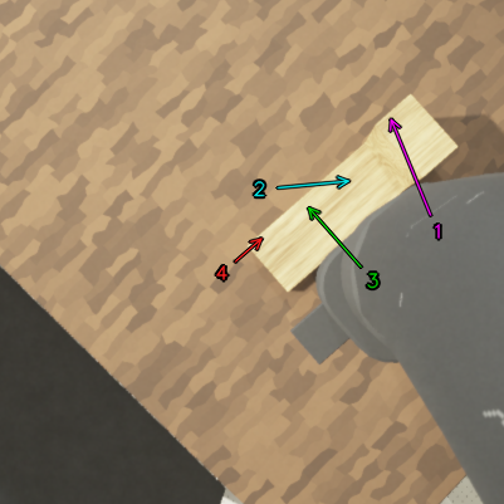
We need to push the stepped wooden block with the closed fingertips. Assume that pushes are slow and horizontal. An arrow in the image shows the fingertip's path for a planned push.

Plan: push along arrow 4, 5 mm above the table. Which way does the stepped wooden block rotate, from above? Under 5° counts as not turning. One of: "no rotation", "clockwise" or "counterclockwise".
no rotation
